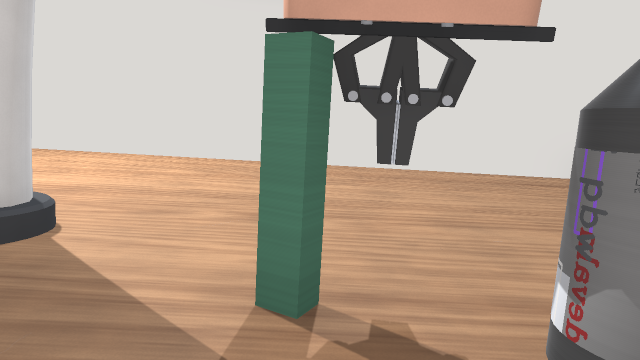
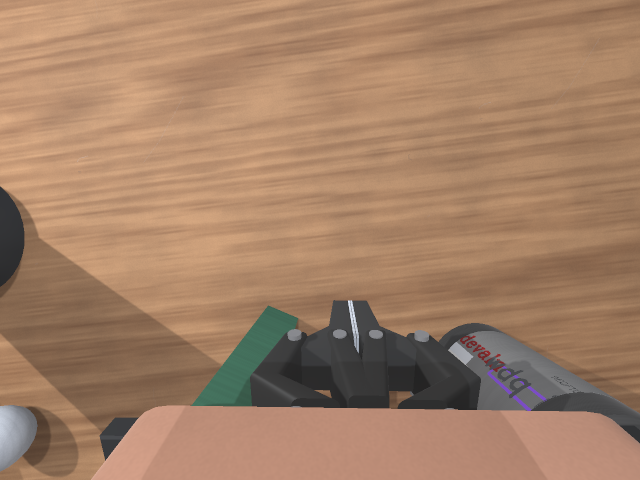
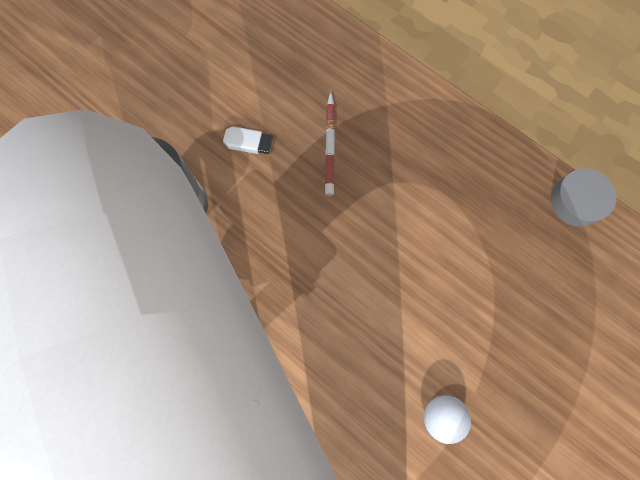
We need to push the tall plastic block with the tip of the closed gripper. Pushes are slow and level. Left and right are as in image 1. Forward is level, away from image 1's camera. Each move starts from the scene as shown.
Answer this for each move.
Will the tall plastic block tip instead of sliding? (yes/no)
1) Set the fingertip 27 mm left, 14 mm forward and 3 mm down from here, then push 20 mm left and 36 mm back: yes
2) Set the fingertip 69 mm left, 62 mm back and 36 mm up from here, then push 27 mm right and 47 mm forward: yes
